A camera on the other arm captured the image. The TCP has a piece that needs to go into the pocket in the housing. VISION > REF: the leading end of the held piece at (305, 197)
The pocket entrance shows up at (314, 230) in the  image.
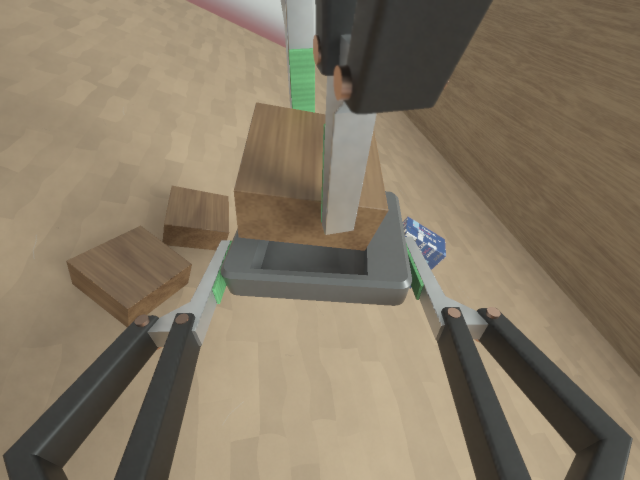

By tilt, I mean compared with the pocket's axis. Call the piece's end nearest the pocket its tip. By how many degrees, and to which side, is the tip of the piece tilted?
11° to the left
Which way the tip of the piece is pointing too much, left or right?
It points too much to the left.
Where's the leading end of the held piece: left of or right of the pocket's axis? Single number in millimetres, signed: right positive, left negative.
-2.9
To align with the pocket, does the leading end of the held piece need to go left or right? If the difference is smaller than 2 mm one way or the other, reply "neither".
right
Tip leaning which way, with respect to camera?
Away from the camera.
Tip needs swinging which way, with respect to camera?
Toward the camera.
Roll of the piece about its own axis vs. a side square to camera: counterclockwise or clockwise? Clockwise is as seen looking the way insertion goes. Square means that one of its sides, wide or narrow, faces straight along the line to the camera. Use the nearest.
counterclockwise
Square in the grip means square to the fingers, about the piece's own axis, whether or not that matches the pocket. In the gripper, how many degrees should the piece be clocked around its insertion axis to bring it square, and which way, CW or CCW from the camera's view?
12° CCW
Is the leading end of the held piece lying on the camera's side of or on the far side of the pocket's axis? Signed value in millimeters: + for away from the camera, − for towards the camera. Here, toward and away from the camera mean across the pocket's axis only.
0.7
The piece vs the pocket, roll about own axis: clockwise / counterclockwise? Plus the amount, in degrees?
counterclockwise, 6 deg
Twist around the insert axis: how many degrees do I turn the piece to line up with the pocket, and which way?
6°, clockwise
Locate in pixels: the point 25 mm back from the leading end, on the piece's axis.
(314, 153)
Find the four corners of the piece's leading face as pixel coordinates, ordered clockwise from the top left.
(256, 153), (356, 168), (364, 251), (238, 237)
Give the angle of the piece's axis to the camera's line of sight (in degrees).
44 deg
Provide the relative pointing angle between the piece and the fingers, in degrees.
11 deg
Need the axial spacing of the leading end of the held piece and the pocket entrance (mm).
20.2 mm
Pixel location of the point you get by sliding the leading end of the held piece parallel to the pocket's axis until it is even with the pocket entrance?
(308, 229)
